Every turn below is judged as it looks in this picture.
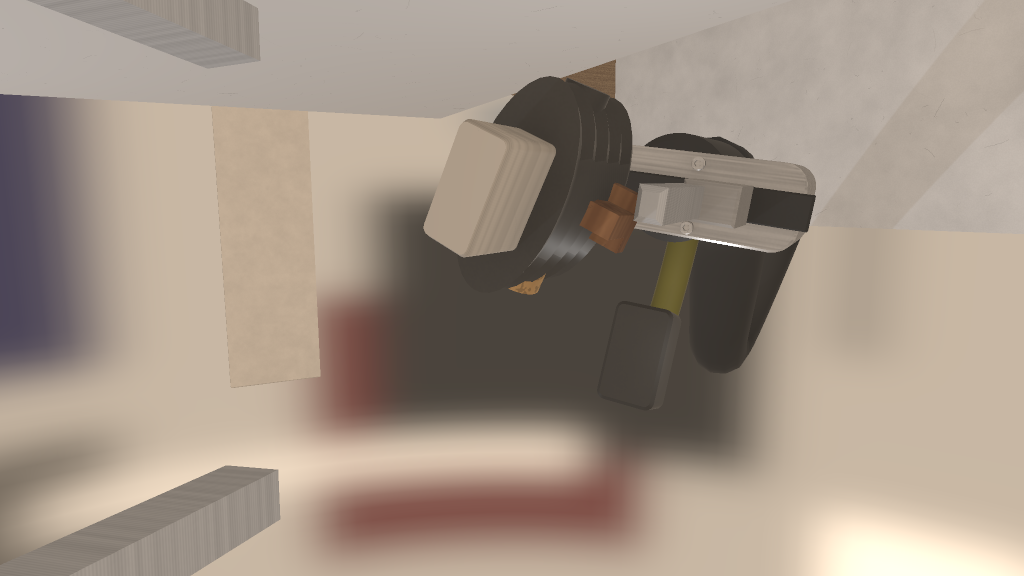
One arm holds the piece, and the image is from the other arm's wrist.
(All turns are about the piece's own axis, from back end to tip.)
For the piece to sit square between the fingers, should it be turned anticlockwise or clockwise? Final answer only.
Anticlockwise
